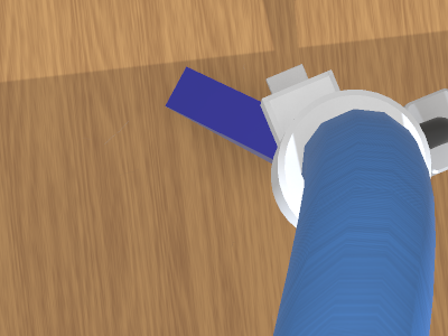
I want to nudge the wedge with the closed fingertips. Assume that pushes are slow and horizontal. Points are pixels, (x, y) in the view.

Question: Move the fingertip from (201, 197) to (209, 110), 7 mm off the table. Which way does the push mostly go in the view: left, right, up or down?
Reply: up

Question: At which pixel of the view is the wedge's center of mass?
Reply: (245, 122)

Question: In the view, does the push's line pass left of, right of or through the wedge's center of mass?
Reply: Left of it

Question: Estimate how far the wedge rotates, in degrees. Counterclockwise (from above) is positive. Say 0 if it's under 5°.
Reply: -24
